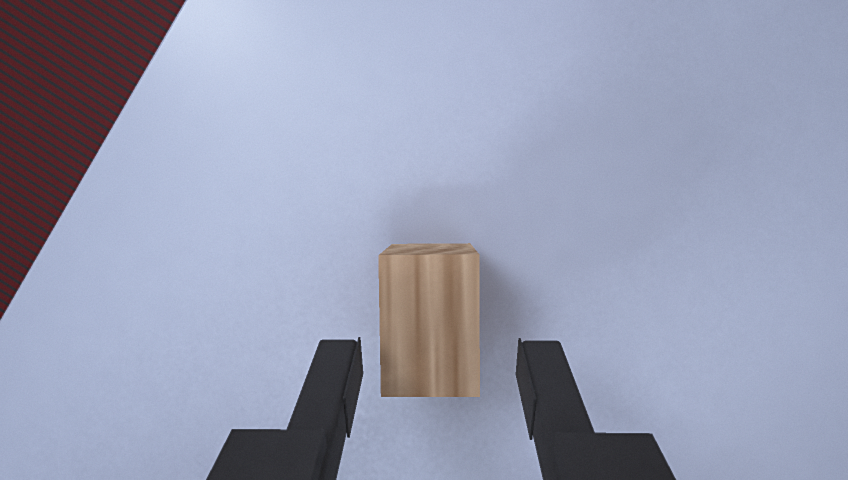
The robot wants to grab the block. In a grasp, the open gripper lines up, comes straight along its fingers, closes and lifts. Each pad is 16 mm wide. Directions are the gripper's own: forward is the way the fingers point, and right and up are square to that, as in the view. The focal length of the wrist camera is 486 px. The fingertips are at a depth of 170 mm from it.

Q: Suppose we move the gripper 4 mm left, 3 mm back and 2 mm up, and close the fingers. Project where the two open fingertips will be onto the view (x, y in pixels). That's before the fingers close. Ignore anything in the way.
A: [349, 356] and [506, 357]

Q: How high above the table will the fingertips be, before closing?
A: 61 mm

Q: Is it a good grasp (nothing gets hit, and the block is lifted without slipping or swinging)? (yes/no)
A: no
